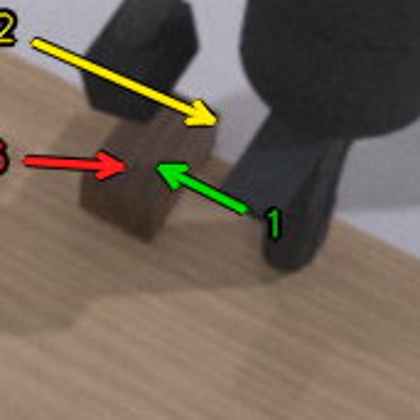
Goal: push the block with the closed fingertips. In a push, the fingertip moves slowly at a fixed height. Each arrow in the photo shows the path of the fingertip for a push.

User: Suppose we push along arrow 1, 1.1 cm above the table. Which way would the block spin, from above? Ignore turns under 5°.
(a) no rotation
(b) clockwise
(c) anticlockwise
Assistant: a
